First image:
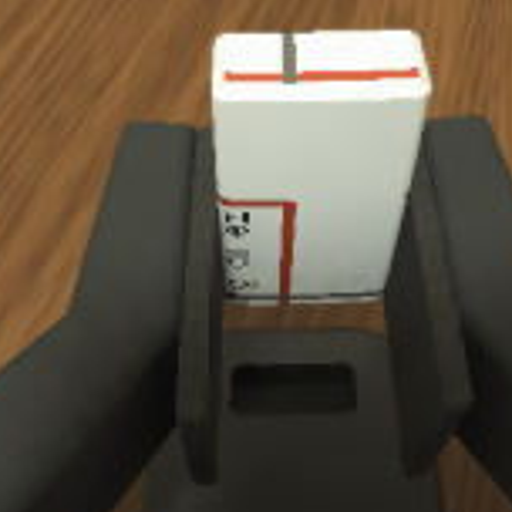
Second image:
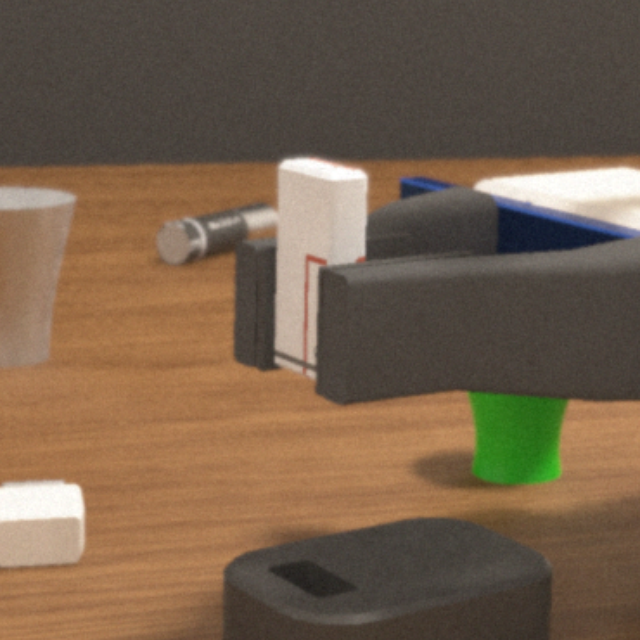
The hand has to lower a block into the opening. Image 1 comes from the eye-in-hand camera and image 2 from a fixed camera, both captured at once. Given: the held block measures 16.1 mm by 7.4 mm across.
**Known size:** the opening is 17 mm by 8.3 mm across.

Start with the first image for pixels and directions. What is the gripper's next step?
It's lined up and straight, so push it straight in.
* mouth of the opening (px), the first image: (293, 389)
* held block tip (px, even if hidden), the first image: (302, 277)
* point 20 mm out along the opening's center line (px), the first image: (299, 332)
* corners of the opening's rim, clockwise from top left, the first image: (230, 364), (353, 362), (358, 412), (229, 415)
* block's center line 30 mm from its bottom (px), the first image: (318, 91)
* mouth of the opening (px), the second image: (312, 578)
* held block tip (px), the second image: (317, 373)
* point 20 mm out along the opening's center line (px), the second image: (315, 458)
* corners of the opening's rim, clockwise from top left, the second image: (263, 568), (306, 559), (362, 589), (318, 599)
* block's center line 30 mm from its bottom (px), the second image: (321, 189)
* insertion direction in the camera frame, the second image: [-0.03, 0.99, 0.10]
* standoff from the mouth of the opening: 34 mm
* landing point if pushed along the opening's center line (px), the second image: (312, 578)
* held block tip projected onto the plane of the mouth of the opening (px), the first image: (291, 389)
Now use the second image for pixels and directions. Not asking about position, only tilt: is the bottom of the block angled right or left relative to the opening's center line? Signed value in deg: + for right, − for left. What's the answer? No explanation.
0.0
